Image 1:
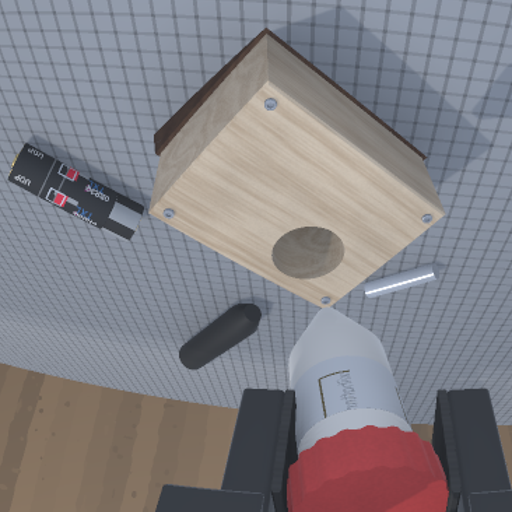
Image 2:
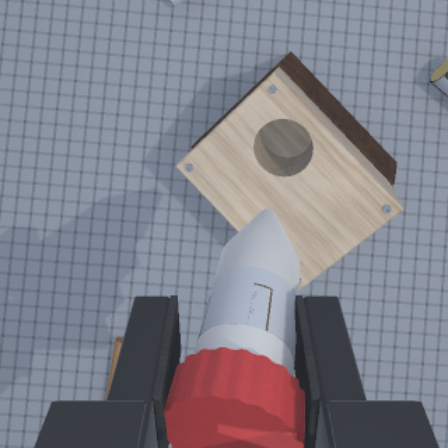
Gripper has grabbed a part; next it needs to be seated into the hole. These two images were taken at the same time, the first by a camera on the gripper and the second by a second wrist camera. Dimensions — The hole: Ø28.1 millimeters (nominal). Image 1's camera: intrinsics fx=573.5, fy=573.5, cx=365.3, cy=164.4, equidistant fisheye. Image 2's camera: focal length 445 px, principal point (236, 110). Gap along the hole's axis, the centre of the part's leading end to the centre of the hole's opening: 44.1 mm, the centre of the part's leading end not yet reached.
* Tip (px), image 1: (327, 316)
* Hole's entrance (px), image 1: (308, 253)
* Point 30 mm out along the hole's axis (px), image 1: (316, 313)
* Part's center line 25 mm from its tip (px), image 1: (337, 365)
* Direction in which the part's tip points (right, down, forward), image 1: [-0.17, -0.31, 0.94]
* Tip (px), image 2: (267, 216)
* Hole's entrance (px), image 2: (283, 148)
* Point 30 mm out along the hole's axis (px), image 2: (278, 166)
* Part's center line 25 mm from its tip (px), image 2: (259, 265)
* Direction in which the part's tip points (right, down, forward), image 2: [0.17, -0.45, 0.88]
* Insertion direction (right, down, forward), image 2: [0.17, -0.17, 0.97]
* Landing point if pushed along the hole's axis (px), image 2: (276, 179)
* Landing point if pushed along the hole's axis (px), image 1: (313, 222)
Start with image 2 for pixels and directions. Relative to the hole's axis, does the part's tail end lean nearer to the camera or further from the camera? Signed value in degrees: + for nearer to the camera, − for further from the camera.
-17.1
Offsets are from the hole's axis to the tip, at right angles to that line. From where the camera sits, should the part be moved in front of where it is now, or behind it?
in front
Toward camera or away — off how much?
16 mm away from the camera.
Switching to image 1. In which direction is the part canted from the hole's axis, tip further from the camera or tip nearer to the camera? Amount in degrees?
17.3 degrees further
